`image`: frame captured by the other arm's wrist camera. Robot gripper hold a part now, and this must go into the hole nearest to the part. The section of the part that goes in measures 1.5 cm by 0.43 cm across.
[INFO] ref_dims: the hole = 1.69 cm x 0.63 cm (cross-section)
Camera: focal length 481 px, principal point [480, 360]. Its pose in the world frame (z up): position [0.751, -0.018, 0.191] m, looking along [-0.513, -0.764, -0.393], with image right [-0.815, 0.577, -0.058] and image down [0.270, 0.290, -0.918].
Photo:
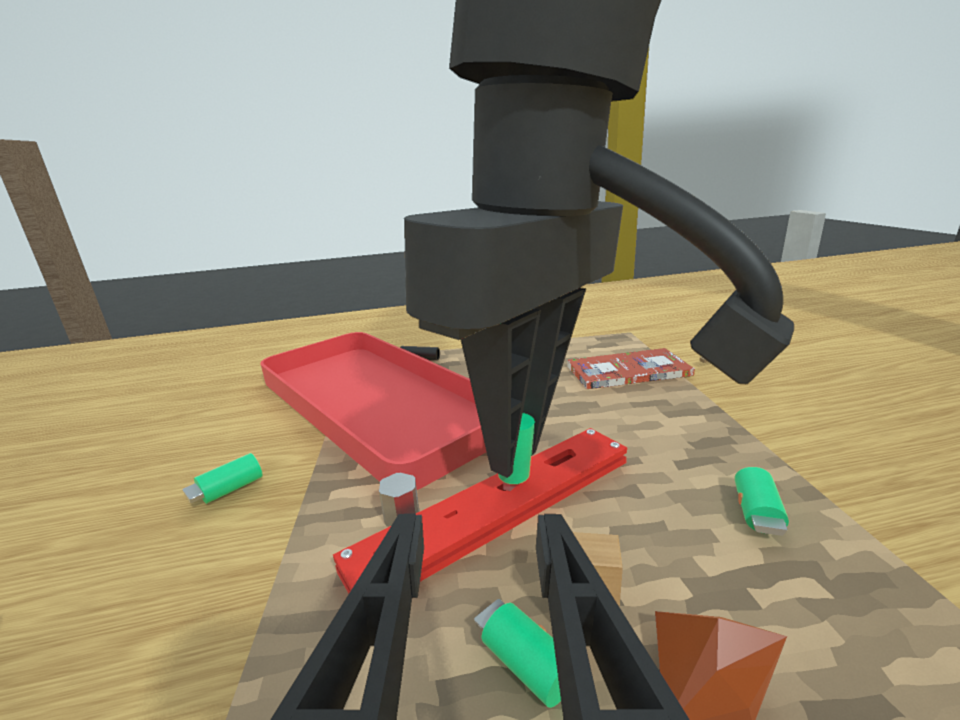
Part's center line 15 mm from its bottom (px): [514, 463]
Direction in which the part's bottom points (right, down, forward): [-0.04, 0.92, 0.40]
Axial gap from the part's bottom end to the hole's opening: 1 mm
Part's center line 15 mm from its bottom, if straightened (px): [512, 463]
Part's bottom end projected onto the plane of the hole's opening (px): [513, 485]
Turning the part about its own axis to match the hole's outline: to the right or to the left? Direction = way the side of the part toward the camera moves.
Left
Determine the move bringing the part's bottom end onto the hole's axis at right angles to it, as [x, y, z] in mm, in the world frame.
[0.5, -1.9, 0.0]
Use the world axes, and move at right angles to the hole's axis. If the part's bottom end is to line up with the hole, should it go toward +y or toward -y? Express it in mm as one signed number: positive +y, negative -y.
-2
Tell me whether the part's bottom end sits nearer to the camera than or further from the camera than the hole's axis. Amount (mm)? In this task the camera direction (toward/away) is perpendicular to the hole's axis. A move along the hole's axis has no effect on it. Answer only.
Nearer, 1 mm
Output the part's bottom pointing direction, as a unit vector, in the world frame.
[0.07, -0.06, -1.00]
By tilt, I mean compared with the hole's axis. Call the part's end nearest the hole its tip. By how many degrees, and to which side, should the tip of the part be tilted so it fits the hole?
5° to the right
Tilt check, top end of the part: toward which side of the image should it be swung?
Left
